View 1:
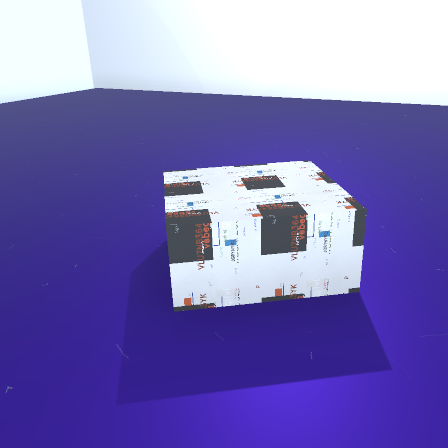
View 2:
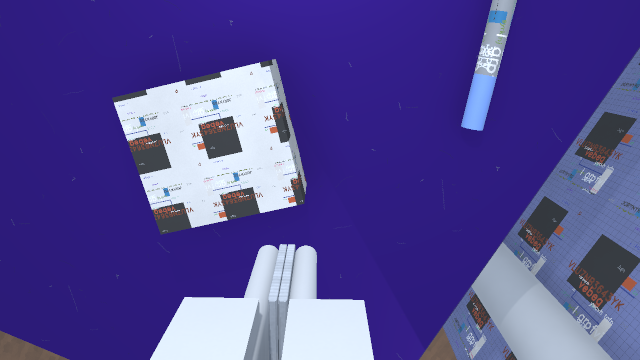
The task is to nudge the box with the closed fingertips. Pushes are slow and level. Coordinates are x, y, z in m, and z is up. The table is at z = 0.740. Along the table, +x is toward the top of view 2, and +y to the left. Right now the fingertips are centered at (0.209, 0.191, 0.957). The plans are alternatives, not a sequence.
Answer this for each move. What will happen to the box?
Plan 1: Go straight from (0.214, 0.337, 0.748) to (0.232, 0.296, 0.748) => It slides, and turns clockwise by about 20° (seen from above).
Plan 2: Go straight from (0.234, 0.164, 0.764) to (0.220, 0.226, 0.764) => It slides along with almost no turn.
